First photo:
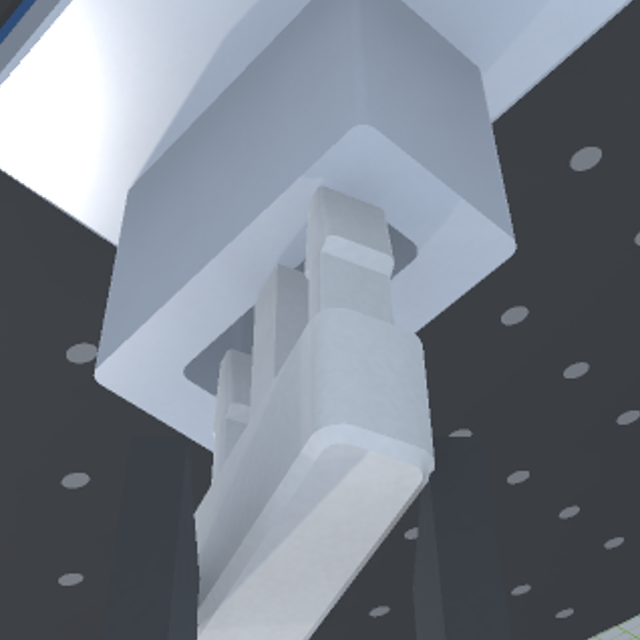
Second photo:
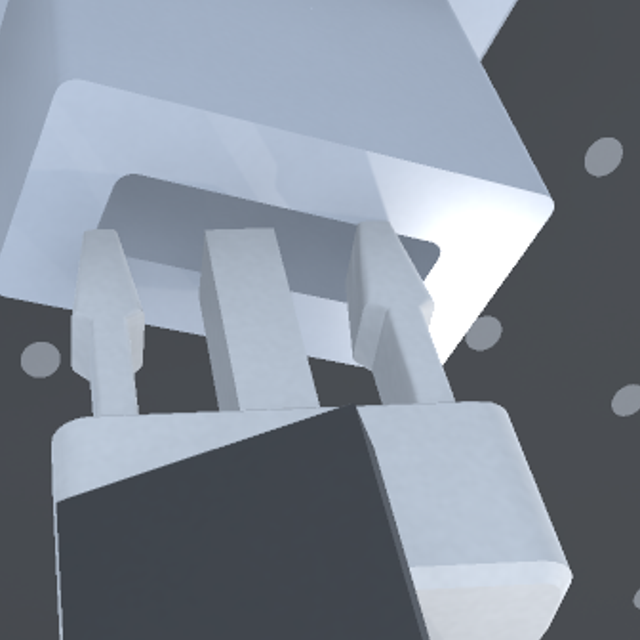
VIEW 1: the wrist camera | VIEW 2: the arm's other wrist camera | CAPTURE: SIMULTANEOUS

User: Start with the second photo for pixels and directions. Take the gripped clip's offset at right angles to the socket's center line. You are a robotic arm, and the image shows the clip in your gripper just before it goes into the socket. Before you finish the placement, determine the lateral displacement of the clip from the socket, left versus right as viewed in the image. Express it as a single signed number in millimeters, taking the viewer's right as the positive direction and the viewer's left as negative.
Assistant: -3 mm
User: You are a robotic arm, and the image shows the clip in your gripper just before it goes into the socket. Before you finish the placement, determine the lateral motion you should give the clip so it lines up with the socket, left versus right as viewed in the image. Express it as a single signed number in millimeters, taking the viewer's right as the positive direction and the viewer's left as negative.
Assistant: +3 mm
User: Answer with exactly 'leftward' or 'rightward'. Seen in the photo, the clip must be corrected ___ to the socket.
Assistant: rightward
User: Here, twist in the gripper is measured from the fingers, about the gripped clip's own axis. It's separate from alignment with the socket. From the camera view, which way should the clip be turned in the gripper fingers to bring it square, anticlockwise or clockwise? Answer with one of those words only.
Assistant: anticlockwise
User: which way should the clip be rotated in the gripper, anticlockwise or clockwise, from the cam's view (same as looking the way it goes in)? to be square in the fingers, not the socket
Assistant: anticlockwise
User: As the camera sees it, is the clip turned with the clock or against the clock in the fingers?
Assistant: with
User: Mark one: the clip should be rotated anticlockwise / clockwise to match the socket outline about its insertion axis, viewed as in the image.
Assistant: clockwise
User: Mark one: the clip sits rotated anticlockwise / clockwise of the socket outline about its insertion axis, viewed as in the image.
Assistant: anticlockwise
